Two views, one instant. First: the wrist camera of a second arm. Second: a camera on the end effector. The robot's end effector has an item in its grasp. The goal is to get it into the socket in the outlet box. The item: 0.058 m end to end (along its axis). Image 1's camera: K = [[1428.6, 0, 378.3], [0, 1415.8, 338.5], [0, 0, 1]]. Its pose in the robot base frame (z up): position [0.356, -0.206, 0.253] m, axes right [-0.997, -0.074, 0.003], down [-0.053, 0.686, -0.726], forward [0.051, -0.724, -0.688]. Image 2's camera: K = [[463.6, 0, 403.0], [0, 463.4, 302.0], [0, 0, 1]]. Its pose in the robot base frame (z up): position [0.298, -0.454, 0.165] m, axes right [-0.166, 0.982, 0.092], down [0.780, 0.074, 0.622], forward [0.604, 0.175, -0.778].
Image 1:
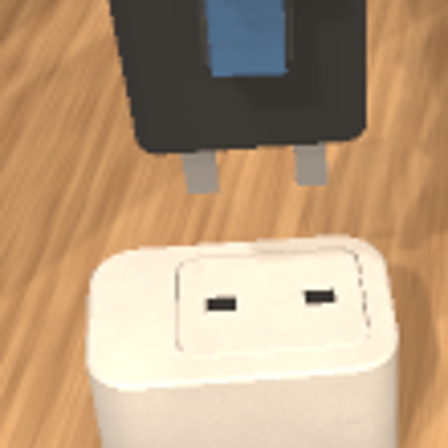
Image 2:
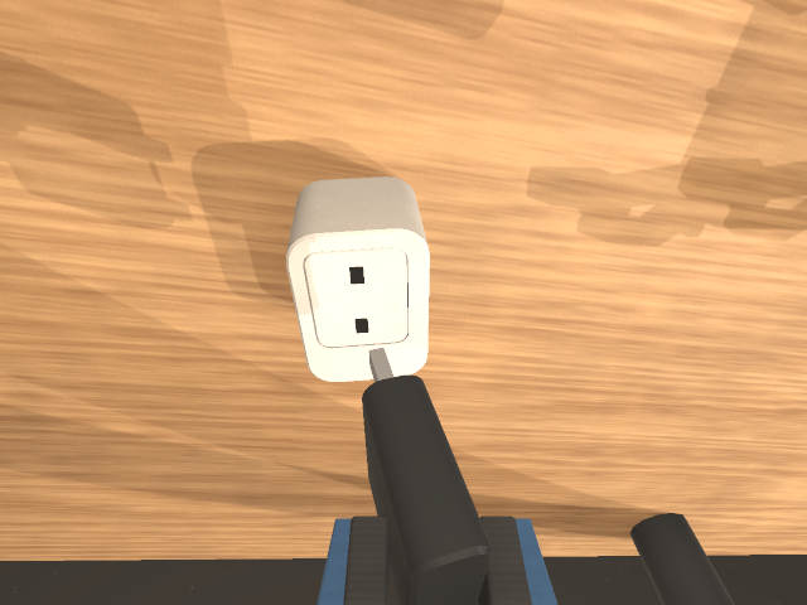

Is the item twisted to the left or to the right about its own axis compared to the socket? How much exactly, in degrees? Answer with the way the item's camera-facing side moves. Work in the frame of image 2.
Right, 1°
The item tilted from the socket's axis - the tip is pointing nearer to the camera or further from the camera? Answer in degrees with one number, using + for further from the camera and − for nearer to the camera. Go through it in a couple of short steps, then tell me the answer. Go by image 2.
If it were straight, the item would be seen about 48° from end-on
It's seen about 50° from end-on
Its rear end leans 50 - 48 = 2° further from the camera, so its tip points nearer to the camera
Answer: -2
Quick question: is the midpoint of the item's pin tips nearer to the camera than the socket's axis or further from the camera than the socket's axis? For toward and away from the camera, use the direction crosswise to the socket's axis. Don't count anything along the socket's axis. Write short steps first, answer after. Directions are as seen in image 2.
Image 2: tip at (377, 382), socket at (359, 301)
Image 1: tip at (257, 183), socket at (270, 300)
Let g be the gap along the axis, d the offset away from image 2's camera, and s the offset to the right in image 2
s ≈ 4.4 mm
In image 2 it looks 23.1 mm out along the axis: 0.62 g + 0.78 d - 0.02 s = 23.1
In image 1 it looks -1.1 mm across the axis (right is positive): -1.0 d - 0.02 s = -1.1
Solving: g = 36.1 mm, d = 1.0 mm
Answer: Further
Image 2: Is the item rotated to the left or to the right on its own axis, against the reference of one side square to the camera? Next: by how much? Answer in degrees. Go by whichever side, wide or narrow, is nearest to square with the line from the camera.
Right, 9°
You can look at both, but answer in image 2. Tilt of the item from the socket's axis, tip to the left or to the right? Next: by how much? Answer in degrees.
Left, 11°
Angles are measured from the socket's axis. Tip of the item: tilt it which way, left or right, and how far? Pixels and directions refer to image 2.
11° to the right
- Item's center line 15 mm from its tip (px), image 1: (252, 132)
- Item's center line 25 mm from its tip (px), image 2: (401, 459)
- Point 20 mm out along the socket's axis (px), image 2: (360, 341)
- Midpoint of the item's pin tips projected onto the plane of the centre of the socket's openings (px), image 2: (372, 303)
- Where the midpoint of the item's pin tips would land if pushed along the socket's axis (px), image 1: (266, 313)
